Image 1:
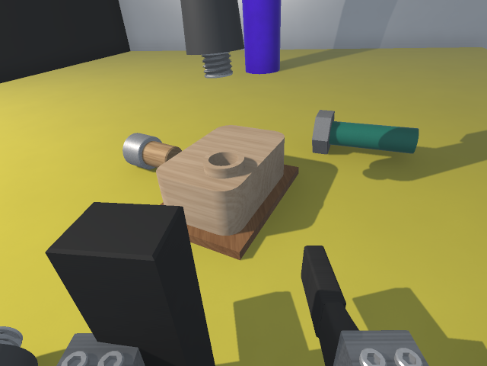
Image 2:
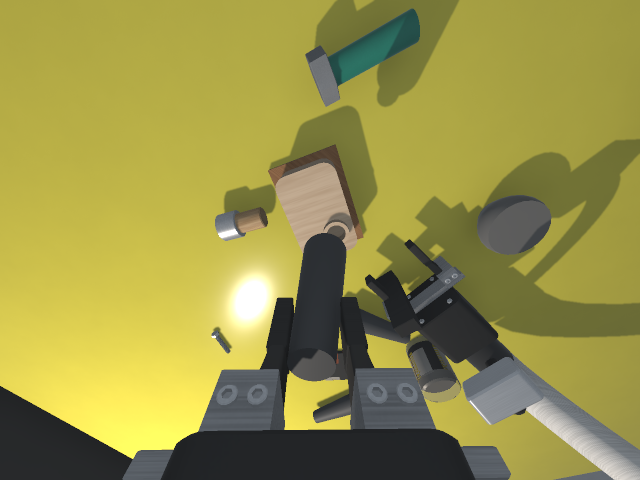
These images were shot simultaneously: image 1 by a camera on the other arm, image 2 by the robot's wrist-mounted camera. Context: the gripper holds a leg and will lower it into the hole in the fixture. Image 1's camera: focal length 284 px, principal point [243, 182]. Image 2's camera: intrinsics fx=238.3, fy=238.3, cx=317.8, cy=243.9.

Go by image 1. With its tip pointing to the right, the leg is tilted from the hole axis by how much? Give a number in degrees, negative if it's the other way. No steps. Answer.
2
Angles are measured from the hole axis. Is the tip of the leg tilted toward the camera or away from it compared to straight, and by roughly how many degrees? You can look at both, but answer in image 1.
Toward the camera, 3°
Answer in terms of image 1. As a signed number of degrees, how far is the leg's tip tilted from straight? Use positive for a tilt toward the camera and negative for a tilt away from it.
+3°
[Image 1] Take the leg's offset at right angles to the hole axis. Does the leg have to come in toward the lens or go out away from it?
in
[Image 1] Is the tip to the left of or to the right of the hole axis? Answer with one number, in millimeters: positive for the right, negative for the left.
1.7
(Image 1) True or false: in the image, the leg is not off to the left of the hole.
True
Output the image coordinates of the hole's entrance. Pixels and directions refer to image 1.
[223, 158]
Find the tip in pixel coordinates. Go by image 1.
[218, 75]
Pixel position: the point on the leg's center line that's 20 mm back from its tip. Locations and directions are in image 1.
[213, 33]
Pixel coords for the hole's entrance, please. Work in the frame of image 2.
[336, 234]
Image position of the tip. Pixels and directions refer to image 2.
[325, 245]
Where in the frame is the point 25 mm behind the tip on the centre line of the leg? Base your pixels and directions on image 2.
[323, 262]
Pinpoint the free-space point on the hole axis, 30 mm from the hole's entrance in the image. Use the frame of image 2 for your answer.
[338, 249]
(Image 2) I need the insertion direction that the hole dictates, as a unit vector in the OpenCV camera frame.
[0.01, -0.44, 0.90]
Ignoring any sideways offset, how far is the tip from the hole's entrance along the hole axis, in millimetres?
42.6 mm
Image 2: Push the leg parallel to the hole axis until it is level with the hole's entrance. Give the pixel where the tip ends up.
[325, 224]
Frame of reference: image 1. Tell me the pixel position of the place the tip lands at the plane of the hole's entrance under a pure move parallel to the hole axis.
[225, 147]
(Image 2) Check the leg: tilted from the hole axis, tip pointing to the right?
Yes
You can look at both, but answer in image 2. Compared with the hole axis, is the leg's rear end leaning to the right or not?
No
